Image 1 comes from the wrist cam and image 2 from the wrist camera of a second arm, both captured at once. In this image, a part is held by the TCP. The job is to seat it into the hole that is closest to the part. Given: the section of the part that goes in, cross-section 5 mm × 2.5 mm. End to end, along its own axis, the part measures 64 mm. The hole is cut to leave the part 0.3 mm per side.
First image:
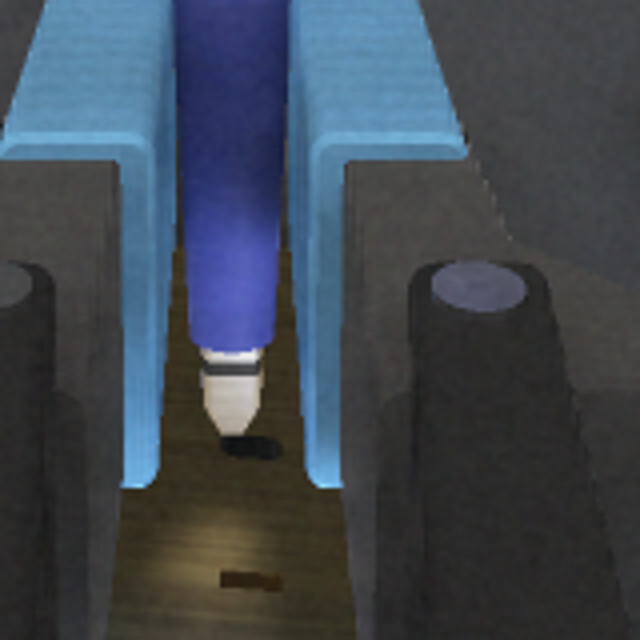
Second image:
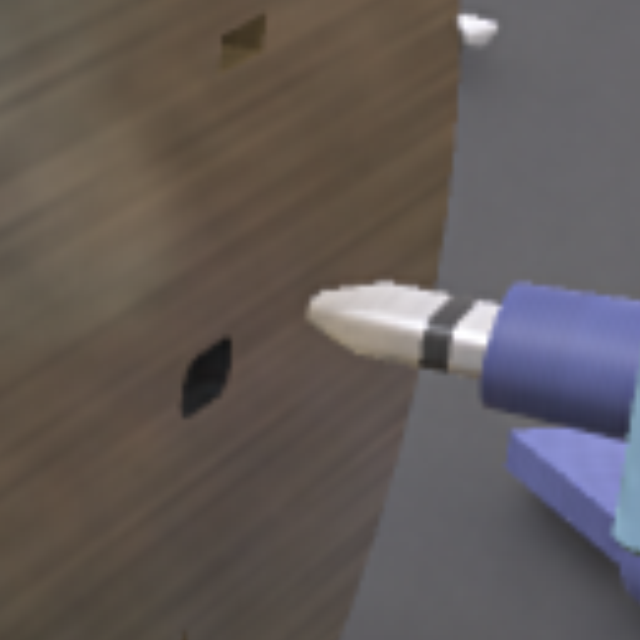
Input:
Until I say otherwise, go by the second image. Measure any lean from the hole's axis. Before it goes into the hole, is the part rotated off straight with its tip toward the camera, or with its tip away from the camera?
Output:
It's rotated with its tip toward the camera.
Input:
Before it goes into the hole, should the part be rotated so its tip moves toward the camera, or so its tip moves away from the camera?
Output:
It should be rotated so its tip moves away from the camera.
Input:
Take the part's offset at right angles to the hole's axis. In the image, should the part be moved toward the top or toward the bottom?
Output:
Bottom
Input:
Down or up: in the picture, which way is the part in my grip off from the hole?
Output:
up
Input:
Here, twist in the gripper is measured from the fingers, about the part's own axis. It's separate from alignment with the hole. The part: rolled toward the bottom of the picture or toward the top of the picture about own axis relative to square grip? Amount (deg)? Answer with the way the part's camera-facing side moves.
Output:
0.0 degrees
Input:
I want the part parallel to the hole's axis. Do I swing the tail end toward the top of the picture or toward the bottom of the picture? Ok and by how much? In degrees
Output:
1.9 degrees down
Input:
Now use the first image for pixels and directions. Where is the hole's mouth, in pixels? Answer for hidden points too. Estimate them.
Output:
(251, 446)
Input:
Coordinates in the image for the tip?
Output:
(231, 430)
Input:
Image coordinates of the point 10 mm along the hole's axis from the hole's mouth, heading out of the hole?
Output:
(261, 345)
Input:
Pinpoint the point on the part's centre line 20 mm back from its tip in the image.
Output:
(231, 215)
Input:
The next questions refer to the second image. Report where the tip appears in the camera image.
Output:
(315, 306)
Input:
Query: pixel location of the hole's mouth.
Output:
(206, 377)
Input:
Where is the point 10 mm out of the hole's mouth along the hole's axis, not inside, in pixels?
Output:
(401, 426)
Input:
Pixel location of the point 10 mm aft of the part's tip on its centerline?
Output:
(521, 348)
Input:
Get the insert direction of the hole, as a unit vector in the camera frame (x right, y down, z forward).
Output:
[-0.84, -0.26, 0.48]
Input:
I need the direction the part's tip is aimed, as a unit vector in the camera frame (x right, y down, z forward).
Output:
[-0.88, -0.23, 0.41]
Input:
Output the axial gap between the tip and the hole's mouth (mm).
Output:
4.3
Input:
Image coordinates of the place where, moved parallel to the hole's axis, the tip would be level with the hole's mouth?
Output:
(233, 287)
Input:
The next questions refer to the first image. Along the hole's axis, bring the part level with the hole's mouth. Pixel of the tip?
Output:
(227, 474)
